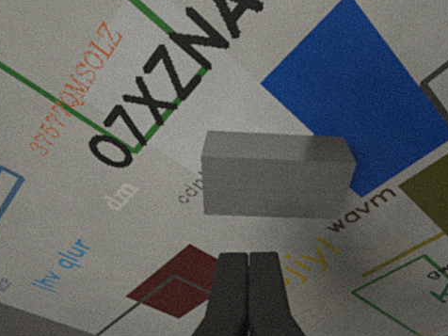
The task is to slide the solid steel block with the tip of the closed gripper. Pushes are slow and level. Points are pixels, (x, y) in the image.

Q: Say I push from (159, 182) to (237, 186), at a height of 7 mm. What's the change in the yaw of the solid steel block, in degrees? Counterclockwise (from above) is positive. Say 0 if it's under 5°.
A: 11

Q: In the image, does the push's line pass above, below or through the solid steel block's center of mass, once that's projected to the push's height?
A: Below it

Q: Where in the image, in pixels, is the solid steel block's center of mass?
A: (274, 175)

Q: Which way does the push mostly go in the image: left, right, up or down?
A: right
